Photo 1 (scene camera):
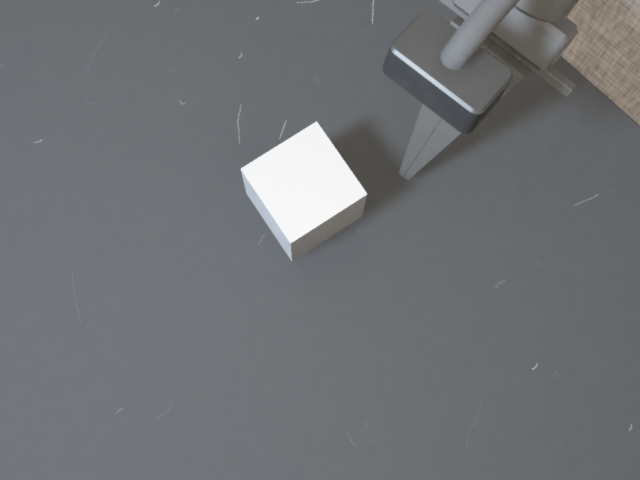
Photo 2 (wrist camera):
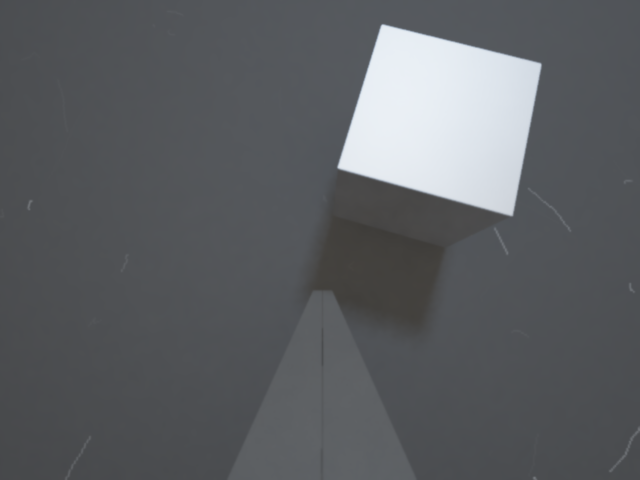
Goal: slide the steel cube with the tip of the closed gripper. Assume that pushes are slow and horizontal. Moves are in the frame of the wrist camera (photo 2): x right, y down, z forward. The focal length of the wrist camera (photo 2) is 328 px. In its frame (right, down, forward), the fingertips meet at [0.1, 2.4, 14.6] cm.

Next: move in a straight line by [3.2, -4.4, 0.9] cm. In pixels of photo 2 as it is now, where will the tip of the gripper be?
[390, 197]

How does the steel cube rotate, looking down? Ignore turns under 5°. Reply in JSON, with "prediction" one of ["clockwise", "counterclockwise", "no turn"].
{"prediction": "no turn"}

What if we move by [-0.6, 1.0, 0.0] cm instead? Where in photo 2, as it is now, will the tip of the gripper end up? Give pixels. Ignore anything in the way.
[309, 318]

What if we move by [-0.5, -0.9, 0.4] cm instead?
[311, 273]
